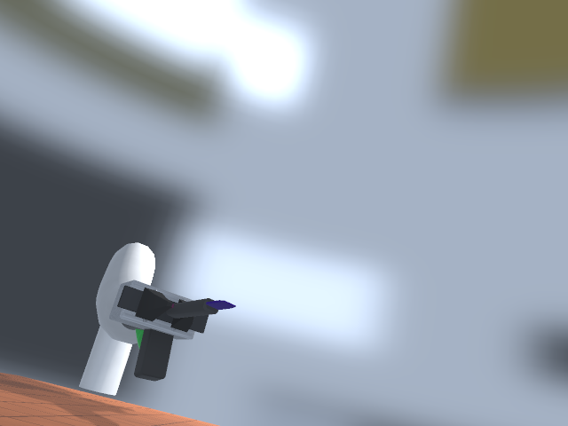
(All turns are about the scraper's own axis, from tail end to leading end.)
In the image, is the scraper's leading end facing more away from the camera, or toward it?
Toward
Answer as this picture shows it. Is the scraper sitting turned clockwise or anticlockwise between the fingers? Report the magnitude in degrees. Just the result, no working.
4° clockwise
